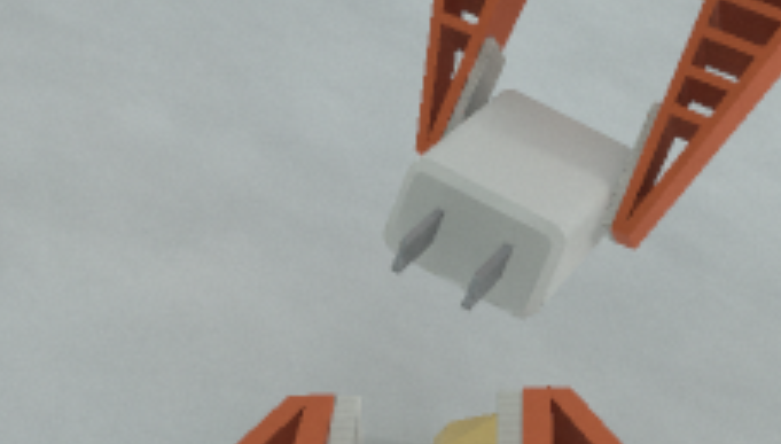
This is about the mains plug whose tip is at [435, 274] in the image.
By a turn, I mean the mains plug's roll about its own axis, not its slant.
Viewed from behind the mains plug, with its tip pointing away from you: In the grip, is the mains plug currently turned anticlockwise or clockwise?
anticlockwise
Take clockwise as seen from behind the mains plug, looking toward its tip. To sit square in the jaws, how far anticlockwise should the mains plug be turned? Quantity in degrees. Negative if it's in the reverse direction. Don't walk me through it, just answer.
-4.7
